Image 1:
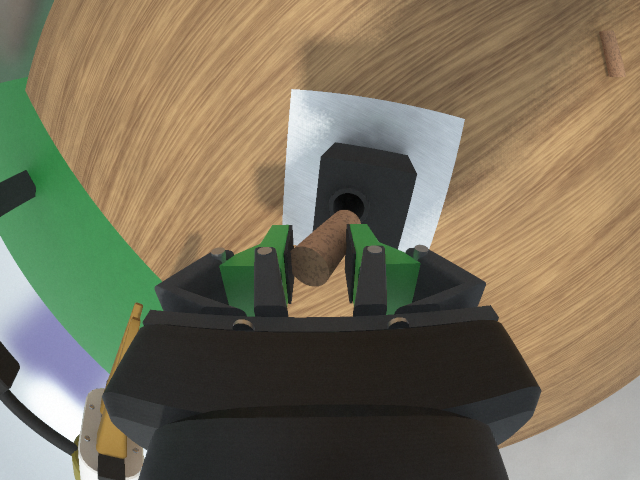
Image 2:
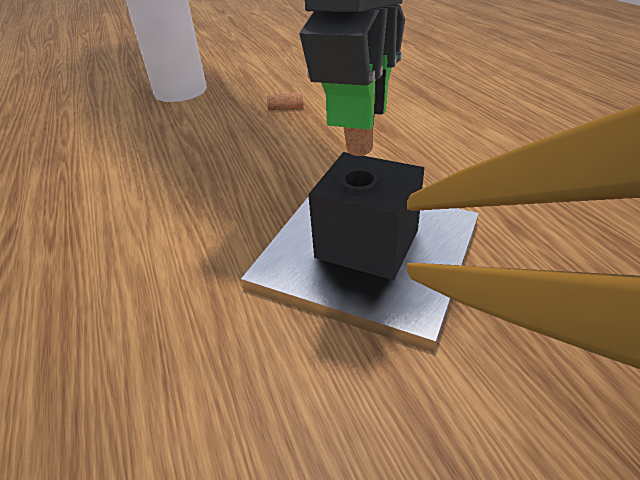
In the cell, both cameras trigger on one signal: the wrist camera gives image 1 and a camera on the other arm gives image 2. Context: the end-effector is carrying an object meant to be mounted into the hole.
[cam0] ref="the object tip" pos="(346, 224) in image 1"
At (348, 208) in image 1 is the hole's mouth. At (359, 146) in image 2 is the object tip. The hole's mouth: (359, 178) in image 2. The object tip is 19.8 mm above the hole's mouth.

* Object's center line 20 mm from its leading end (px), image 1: (328, 244)
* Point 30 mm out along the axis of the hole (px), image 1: (341, 234)
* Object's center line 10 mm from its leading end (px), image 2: (358, 132)
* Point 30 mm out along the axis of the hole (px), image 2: (359, 130)
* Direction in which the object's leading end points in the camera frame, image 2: [0.11, 0.57, 0.81]
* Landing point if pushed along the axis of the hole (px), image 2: (359, 177)
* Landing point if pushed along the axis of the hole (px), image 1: (350, 208)
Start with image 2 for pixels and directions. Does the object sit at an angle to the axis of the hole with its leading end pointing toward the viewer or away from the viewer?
Away
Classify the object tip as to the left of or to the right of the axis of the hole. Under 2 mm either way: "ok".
ok
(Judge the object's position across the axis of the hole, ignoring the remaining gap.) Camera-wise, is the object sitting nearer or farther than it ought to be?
farther
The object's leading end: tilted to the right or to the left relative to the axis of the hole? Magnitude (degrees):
3° right
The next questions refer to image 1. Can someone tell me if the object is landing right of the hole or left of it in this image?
It's landing right of it.
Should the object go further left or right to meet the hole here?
left
